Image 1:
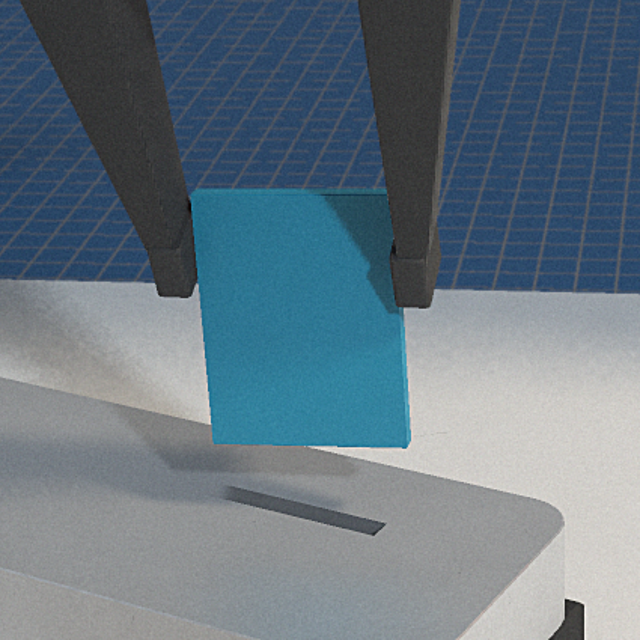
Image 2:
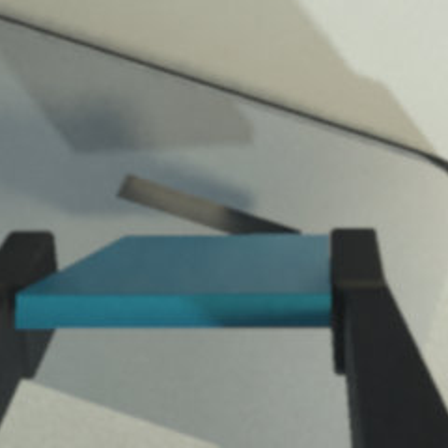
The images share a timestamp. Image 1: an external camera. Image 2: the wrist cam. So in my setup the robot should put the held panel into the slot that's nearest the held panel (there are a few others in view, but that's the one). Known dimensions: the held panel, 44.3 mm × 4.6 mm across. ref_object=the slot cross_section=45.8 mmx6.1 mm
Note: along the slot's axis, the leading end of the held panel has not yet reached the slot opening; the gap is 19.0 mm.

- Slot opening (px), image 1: (293, 508)
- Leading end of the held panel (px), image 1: (311, 442)
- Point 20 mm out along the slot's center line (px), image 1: (288, 430)
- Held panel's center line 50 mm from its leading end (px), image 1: (295, 228)
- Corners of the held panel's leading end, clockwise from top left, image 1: (218, 436), (411, 440), (407, 448), (213, 444)
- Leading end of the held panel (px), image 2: (226, 245)
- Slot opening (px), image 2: (208, 213)
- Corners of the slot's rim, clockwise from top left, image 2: (124, 172), (302, 230), (294, 255), (115, 196)
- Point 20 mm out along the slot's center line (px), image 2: (197, 230)
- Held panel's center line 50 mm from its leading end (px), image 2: (182, 297)
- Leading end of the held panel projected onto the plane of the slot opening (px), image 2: (233, 228)
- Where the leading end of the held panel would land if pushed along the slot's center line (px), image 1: (316, 517)

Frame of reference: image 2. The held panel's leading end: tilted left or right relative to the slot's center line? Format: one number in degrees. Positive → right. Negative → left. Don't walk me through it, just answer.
2

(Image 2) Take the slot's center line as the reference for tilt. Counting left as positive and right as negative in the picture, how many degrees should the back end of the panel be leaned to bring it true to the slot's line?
-2°

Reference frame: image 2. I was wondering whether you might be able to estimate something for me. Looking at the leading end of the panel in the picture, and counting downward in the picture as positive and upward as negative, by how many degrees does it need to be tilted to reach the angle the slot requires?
-4°

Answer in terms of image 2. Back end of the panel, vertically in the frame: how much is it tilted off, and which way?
4°, up

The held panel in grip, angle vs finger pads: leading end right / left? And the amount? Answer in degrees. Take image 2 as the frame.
Right, 2 degrees

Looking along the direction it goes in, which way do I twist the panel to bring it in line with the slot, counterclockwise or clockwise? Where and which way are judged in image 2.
Twist it 18° clockwise.

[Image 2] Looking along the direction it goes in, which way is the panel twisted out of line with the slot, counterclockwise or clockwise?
It's twisted 18° counterclockwise out of line.

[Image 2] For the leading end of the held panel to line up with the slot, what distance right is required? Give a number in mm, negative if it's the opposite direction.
-6

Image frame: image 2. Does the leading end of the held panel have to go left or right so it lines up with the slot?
Left

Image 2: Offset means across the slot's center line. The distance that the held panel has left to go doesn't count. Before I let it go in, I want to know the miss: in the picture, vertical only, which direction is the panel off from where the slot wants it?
Down

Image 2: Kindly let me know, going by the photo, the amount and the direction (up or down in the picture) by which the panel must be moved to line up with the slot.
Up, 3 mm
